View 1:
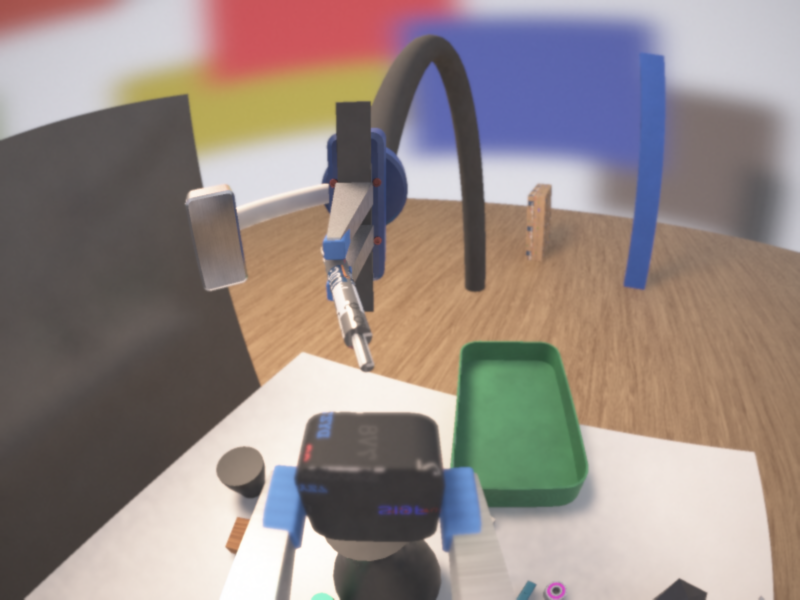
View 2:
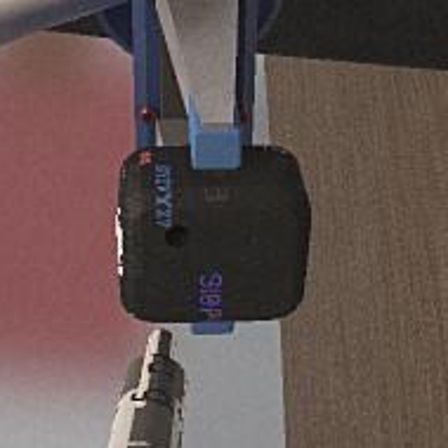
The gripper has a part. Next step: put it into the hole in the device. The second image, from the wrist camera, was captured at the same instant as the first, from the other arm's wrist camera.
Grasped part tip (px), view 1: [367, 367]
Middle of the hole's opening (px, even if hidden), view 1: [344, 434]
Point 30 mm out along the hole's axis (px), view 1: [355, 352]
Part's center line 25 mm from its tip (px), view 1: [350, 312]
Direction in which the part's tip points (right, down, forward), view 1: [0.28, 0.53, -0.80]
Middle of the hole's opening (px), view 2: [178, 236]
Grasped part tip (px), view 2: [162, 340]
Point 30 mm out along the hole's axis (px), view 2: [183, 366]
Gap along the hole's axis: 20.1 mm
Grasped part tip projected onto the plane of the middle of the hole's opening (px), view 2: [161, 257]
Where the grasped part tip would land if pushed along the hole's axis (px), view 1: [362, 426]
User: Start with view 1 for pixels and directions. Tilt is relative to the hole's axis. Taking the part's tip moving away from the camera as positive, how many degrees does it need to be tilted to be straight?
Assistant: -2.3°
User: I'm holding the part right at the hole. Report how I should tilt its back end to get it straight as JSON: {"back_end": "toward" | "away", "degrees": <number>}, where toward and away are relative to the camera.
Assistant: {"back_end": "away", "degrees": 2.3}
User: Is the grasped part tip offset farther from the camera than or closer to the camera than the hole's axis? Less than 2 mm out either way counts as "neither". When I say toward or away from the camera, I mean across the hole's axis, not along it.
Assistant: Closer
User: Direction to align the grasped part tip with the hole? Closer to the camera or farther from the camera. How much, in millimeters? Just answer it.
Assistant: 3.3 mm farther
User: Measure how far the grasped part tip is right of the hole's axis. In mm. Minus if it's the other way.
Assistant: 3.7
